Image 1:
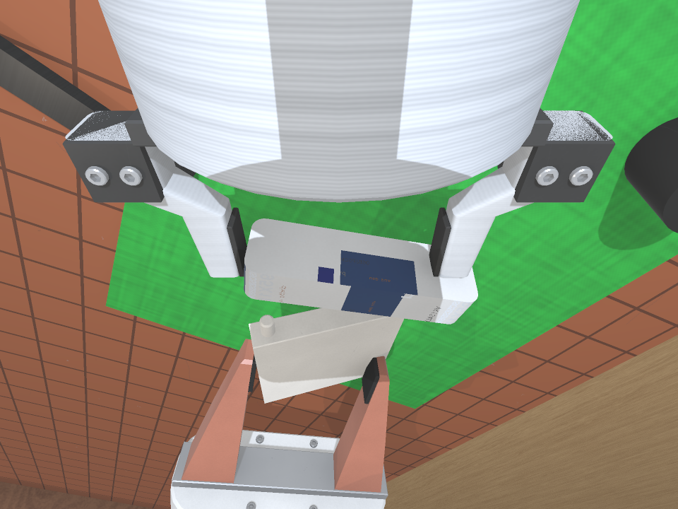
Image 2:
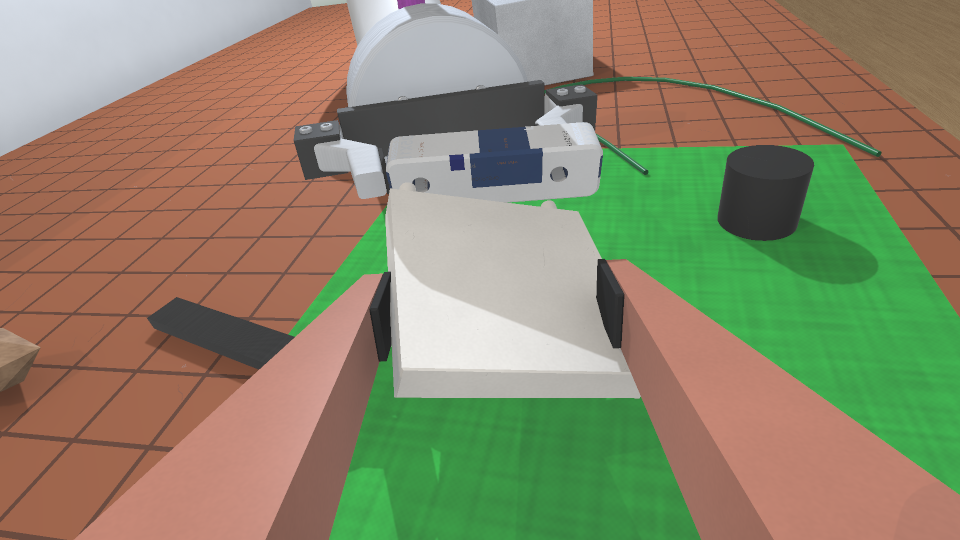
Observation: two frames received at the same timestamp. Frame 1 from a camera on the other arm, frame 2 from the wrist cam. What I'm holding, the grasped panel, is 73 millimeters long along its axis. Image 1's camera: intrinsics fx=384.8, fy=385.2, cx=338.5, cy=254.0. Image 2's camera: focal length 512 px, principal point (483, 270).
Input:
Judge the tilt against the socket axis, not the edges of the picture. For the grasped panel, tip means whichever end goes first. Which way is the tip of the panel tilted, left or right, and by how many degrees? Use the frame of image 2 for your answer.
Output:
Left, 7 degrees
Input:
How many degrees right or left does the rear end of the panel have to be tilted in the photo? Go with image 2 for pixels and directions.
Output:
7° left.
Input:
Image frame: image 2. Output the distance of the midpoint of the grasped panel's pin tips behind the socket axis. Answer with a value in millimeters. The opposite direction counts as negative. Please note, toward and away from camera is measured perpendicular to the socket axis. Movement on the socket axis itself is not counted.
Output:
-2
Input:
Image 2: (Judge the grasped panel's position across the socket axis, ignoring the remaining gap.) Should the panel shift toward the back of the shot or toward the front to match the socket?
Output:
Toward the back
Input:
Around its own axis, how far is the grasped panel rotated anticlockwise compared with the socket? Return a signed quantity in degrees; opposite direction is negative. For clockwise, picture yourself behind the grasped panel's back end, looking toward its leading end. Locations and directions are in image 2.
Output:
-18
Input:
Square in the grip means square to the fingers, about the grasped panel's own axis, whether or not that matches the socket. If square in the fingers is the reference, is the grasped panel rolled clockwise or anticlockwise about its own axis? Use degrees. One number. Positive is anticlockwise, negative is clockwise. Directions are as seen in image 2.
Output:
-18
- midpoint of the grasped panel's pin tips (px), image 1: (331, 306)
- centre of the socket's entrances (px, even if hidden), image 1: (348, 287)
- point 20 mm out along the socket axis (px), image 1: (337, 314)
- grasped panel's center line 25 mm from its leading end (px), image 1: (327, 336)
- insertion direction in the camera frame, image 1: [0.20, -0.60, -0.78]
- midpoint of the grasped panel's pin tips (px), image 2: (480, 197)
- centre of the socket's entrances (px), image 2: (490, 179)
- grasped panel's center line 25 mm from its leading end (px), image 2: (494, 247)
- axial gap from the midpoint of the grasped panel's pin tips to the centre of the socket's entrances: 12 mm
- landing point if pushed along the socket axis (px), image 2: (478, 177)
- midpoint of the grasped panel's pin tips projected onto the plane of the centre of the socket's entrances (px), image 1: (338, 289)
